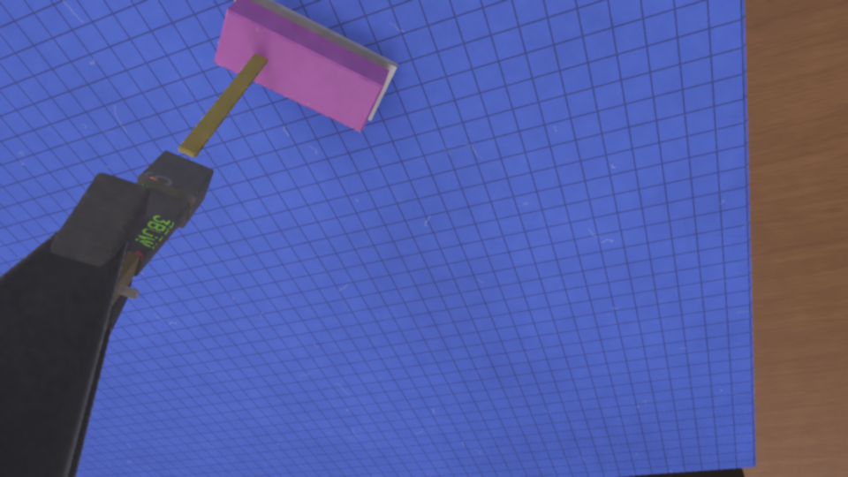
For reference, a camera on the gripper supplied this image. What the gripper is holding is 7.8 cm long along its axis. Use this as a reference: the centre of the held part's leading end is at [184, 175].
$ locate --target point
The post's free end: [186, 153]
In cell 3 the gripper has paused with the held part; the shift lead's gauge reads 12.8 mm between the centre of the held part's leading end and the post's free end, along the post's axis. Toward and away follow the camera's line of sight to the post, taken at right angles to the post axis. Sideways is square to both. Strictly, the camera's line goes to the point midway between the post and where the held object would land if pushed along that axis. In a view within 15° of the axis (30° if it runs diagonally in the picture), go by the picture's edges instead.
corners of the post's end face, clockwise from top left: [179, 147], [194, 154], [194, 158], [178, 151]
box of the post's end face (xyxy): [178, 147, 194, 158]

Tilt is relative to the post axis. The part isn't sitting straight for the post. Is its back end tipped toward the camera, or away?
Toward

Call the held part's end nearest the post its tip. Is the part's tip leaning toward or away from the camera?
It's leaning away from the camera.

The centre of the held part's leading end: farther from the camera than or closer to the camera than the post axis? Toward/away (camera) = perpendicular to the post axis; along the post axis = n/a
closer
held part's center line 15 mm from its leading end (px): [164, 198]
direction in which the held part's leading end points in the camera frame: [-0.04, -0.47, 0.88]
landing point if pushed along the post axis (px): [203, 149]
